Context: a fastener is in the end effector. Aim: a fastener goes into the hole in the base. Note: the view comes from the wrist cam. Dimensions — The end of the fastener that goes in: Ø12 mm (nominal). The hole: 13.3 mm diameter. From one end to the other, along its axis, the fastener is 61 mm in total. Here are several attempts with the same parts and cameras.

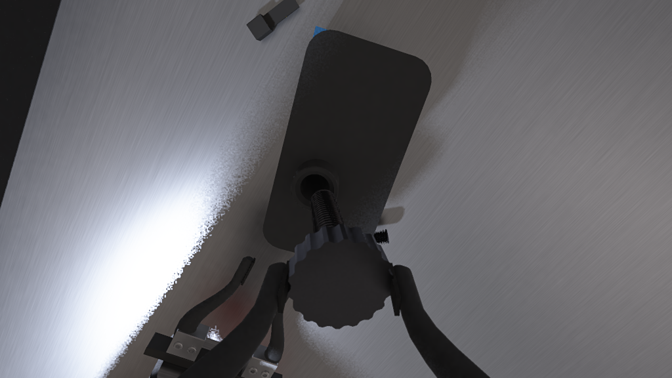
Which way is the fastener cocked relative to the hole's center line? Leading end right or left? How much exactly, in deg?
7° left
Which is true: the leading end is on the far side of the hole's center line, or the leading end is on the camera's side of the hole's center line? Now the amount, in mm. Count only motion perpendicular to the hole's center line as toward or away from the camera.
4 mm to the far side
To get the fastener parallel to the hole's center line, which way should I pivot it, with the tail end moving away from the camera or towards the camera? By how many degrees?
2° away
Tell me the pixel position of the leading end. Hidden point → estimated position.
[323, 201]

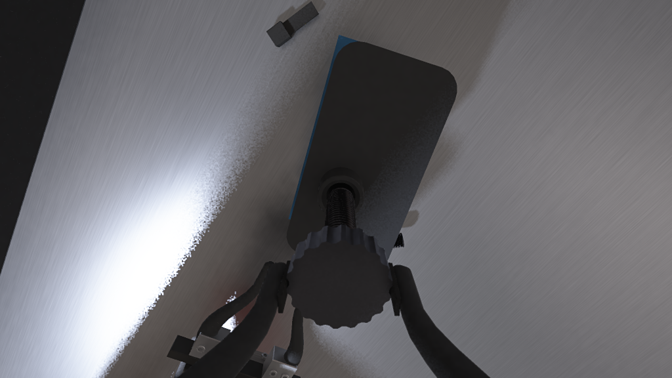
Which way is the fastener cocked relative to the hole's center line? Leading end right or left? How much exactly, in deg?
0°
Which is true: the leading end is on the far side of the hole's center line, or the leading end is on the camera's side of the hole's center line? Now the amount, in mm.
0 mm
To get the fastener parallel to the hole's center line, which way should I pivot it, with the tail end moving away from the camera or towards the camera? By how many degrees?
0°
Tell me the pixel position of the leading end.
[340, 199]

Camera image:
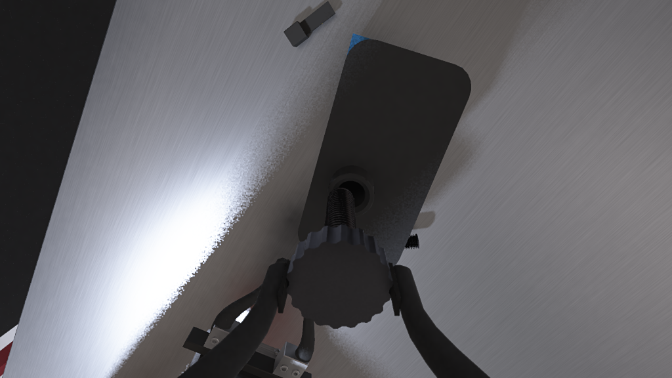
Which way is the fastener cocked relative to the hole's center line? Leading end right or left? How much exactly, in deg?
4° left
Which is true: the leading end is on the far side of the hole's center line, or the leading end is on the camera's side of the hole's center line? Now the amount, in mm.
1 mm to the far side
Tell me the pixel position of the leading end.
[340, 199]

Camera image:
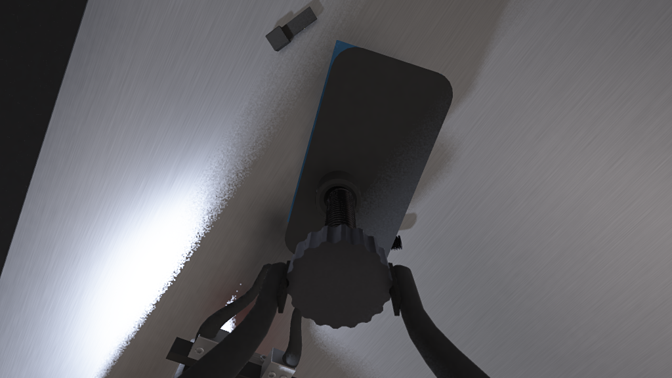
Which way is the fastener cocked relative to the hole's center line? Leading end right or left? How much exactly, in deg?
0°
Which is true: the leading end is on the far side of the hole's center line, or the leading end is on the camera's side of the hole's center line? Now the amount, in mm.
2 mm to the camera's side
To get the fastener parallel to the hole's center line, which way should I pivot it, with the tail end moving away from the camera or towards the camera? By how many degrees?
0°
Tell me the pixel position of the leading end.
[340, 199]

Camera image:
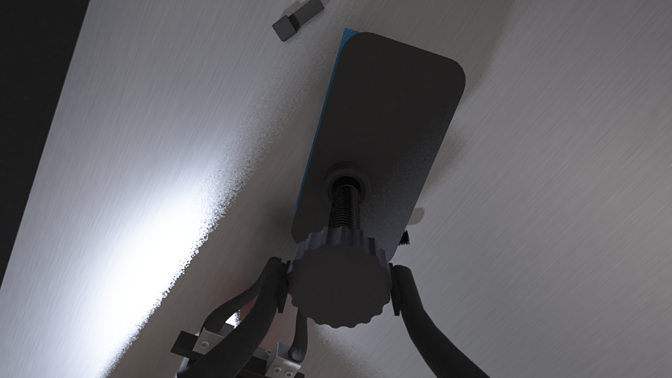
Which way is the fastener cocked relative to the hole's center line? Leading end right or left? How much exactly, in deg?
2° right
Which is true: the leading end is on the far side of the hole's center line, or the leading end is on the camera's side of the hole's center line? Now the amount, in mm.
2 mm to the far side
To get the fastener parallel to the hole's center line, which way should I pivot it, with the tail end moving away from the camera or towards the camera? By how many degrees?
2° towards
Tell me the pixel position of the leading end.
[346, 196]

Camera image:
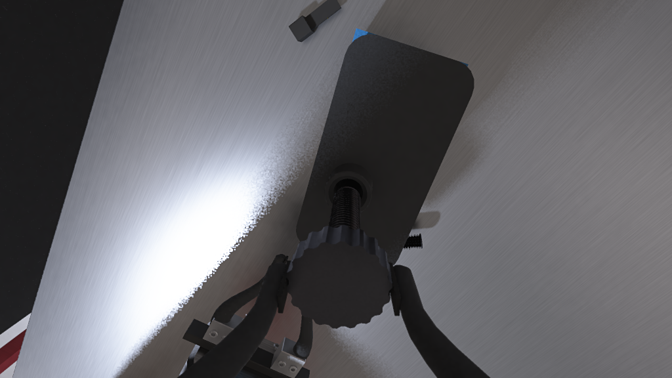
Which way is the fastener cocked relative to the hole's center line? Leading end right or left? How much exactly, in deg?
4° left
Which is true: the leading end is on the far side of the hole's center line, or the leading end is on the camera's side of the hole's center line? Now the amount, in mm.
2 mm to the far side
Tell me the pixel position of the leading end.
[347, 198]

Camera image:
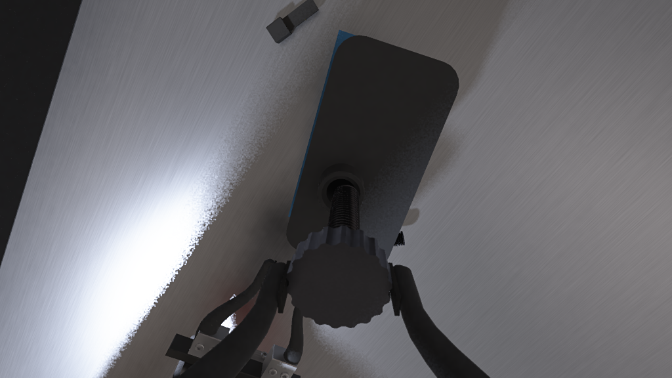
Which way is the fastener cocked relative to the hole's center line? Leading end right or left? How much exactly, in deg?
2° right
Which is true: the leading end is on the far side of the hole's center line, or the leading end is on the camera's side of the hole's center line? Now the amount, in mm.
1 mm to the far side
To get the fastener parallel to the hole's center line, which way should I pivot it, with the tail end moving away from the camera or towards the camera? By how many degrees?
2° towards
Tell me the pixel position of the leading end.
[346, 196]

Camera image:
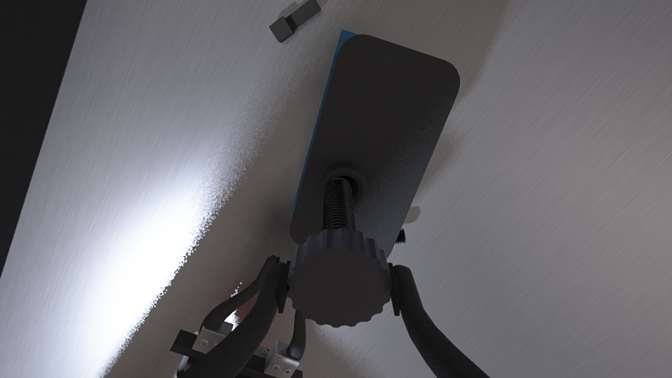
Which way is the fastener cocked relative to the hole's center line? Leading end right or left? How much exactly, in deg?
1° left
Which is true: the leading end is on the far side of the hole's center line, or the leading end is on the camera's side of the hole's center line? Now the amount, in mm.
2 mm to the camera's side
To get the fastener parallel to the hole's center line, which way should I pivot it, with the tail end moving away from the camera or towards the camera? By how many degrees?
6° towards
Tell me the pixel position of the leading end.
[337, 189]
